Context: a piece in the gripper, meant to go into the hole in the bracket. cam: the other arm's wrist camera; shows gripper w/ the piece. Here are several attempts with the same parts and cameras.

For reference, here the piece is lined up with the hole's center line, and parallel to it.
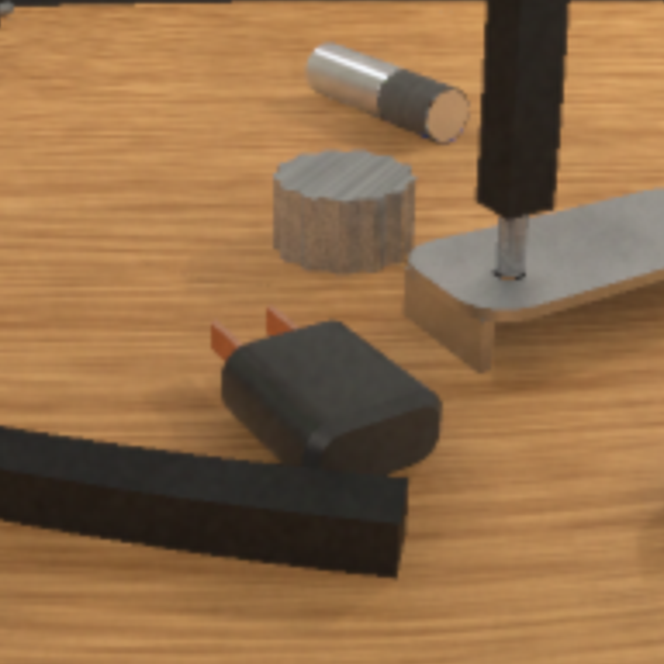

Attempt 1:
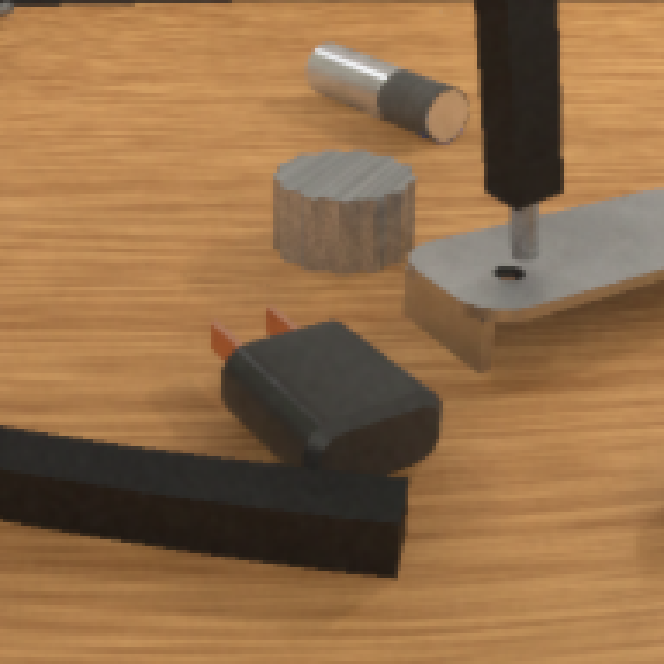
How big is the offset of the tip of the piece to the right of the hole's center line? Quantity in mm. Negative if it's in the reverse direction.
3.1

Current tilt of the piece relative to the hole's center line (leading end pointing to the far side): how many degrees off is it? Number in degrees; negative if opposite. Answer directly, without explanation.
6

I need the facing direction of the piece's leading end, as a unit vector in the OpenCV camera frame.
[0.11, 0.91, 0.40]

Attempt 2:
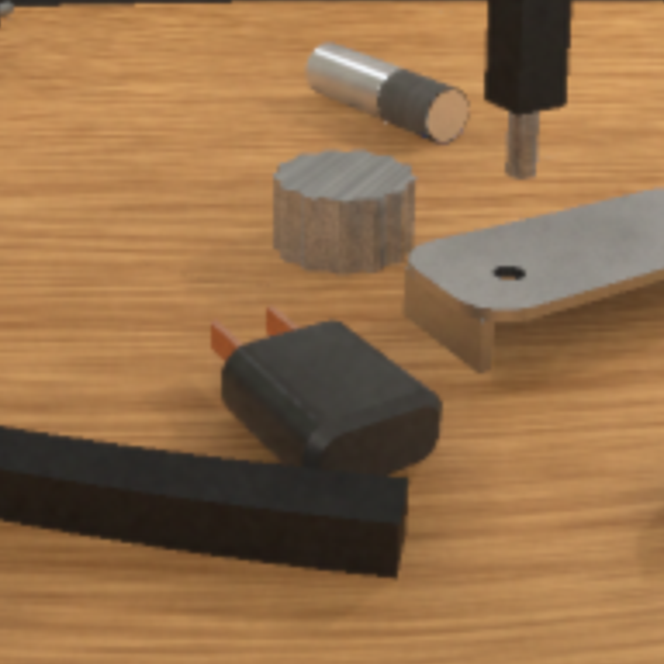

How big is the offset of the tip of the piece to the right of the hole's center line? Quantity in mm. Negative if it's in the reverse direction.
0.7

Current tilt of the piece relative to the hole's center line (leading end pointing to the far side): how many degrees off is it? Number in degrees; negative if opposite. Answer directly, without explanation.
0

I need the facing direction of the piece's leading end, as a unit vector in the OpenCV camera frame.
[0.00, 0.95, 0.32]

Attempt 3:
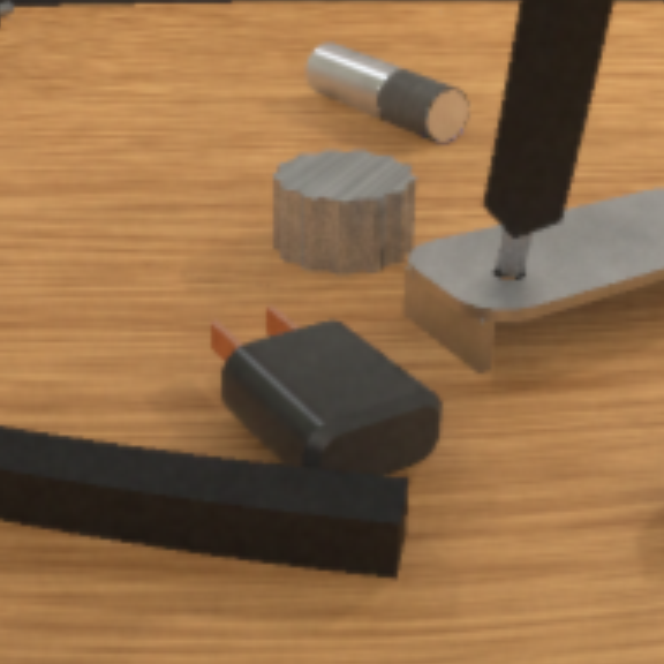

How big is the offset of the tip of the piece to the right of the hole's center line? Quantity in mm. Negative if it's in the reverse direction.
0.0

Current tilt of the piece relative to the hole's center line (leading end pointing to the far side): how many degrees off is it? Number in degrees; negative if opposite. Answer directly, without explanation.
18

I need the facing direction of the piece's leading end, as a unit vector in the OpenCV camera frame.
[-0.05, 0.79, 0.62]

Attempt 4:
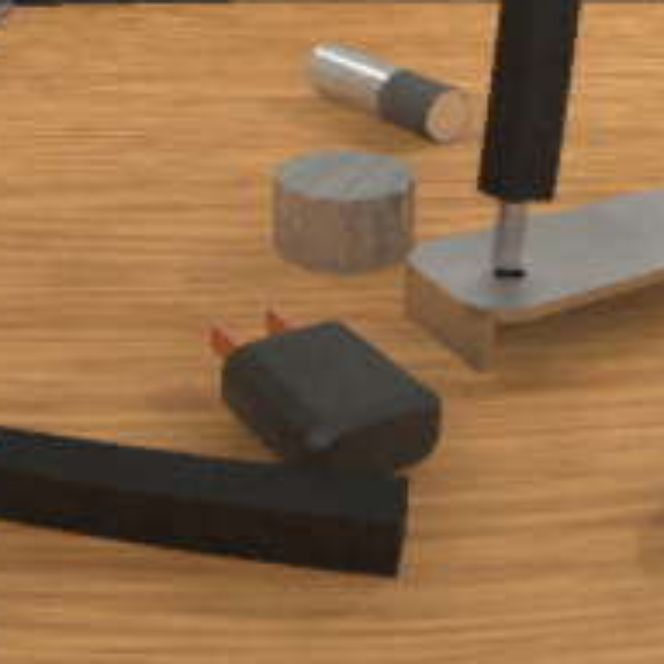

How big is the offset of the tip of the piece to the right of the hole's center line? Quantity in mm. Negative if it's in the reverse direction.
-1.2

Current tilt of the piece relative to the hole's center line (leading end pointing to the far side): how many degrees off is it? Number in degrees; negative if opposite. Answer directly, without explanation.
-11

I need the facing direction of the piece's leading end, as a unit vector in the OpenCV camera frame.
[-0.11, 0.98, 0.16]

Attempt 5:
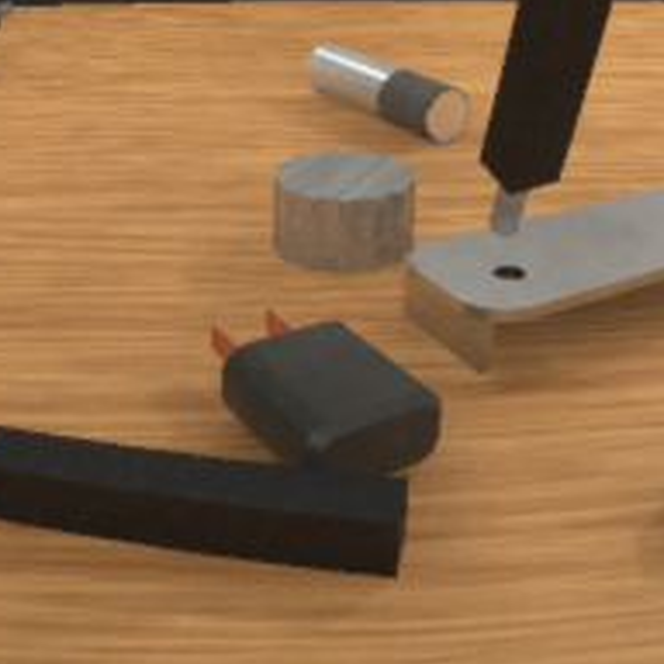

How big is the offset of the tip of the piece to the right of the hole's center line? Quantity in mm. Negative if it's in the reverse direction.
-2.1

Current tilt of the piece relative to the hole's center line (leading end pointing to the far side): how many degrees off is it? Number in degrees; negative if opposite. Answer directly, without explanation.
18

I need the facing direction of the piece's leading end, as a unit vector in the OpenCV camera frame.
[-0.11, 0.78, 0.62]

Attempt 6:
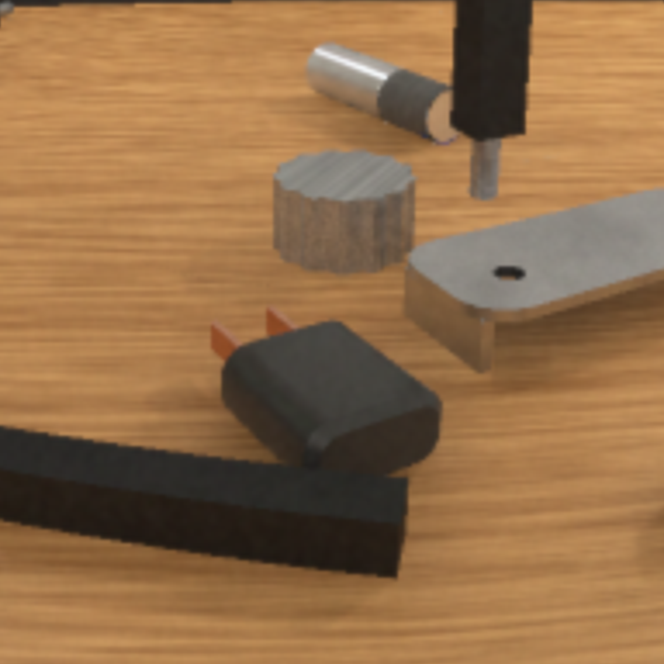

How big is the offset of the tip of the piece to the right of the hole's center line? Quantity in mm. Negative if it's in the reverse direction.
-6.8

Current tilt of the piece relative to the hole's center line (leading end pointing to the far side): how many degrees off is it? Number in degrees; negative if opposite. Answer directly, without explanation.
0

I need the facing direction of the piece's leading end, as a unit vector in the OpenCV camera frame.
[-0.01, 0.94, 0.33]
